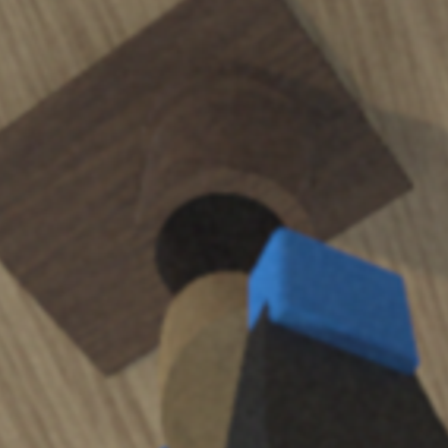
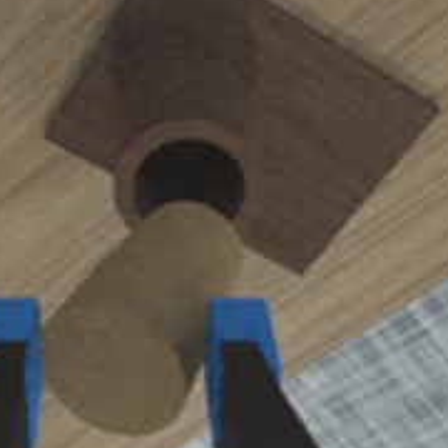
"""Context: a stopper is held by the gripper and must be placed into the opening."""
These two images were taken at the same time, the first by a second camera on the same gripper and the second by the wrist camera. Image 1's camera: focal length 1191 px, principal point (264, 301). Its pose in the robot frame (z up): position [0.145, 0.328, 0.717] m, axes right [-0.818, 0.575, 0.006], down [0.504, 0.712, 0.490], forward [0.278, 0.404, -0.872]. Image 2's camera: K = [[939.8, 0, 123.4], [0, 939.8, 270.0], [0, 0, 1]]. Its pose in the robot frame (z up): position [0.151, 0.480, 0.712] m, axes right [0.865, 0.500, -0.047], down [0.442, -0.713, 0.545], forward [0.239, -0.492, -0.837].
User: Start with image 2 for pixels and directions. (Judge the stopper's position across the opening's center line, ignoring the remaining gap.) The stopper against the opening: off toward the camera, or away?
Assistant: toward the camera

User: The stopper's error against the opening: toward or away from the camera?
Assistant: Toward

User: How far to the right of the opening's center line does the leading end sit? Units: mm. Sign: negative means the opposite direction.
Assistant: +0.3

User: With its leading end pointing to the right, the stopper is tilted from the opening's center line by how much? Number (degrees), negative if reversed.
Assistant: +20

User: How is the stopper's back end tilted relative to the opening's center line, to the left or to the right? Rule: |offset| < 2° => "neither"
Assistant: left
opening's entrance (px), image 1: (224, 255)
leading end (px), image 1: (227, 336)
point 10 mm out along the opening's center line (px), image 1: (222, 283)
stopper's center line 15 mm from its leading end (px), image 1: (239, 360)
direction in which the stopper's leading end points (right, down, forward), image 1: [-0.14, -0.19, 0.97]
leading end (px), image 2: (191, 249)
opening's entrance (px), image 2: (188, 190)
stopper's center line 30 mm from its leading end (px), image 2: (131, 338)
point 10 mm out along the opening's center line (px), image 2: (189, 213)
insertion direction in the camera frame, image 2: [0.05, -0.54, 0.84]
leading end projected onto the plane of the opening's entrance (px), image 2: (189, 184)
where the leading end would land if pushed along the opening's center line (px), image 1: (230, 259)

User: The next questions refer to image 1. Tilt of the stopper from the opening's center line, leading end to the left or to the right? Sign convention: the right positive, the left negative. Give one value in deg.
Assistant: -7
